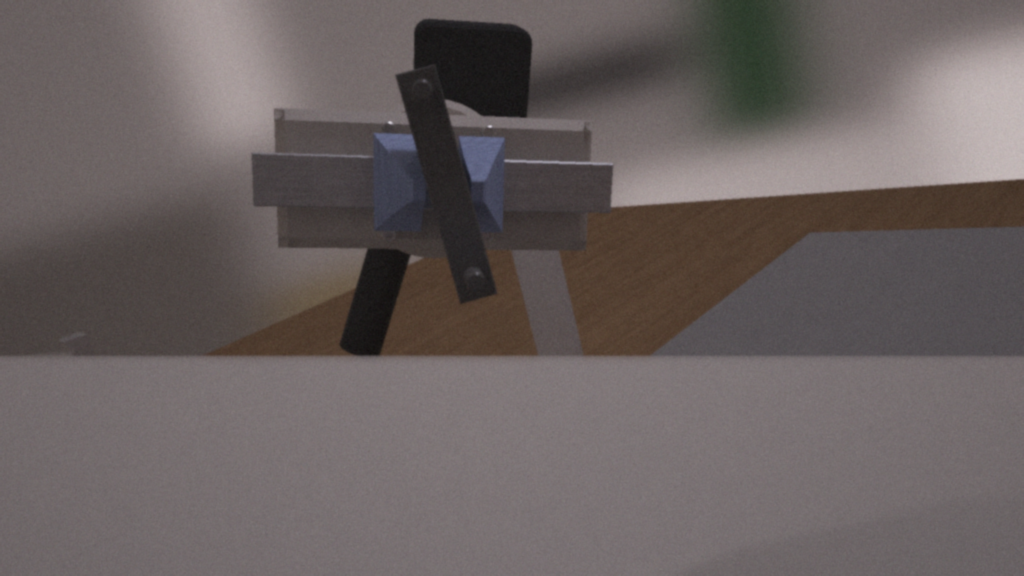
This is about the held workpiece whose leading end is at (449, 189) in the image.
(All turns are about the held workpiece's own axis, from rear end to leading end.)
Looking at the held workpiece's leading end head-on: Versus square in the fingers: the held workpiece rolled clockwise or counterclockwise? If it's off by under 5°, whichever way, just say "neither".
Counterclockwise
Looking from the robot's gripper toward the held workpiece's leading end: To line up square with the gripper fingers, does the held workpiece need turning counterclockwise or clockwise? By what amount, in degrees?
Counterclockwise, 16°
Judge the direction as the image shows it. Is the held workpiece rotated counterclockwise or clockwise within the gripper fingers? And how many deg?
Counterclockwise, 16°
